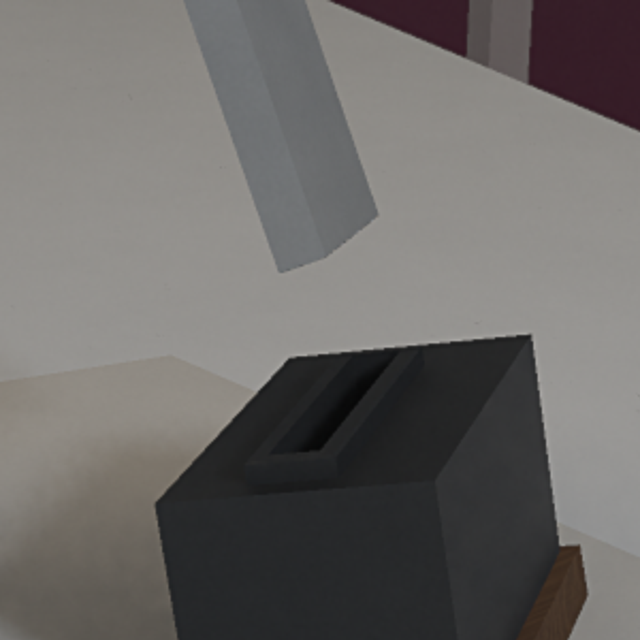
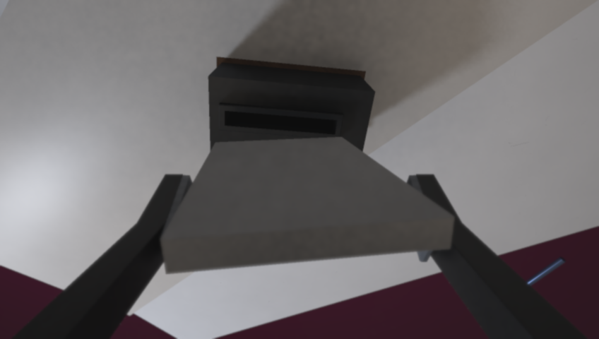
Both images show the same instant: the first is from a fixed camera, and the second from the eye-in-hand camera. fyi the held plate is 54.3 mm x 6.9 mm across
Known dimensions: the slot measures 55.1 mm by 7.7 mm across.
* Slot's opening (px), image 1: [337, 400]
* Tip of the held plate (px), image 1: [332, 243]
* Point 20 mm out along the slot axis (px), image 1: [317, 268]
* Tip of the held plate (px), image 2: [280, 147]
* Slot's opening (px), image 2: [281, 122]
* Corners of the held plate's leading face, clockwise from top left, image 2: [215, 142], [341, 136], [341, 152], [216, 158]
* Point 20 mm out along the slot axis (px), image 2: [280, 138]
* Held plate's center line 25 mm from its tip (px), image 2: [285, 161]
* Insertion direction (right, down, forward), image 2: [-0.04, -0.47, 0.88]
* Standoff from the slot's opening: 0.0234 m
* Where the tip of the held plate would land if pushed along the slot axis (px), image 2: [280, 128]
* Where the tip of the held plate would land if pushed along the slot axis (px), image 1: [355, 398]
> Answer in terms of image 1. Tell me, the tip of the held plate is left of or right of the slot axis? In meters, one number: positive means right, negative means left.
0.0026
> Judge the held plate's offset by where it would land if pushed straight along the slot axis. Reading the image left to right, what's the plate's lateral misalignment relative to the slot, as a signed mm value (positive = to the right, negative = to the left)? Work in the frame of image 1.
+2.6 mm
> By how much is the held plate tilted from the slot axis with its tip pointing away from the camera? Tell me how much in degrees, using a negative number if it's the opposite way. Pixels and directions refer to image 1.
-7
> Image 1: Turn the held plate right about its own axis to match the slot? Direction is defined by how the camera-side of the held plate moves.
No
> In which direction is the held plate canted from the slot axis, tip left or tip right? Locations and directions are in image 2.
Left
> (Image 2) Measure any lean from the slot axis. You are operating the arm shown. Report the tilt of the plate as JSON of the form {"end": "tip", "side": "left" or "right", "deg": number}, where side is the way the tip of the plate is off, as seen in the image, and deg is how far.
{"end": "tip", "side": "left", "deg": 5}
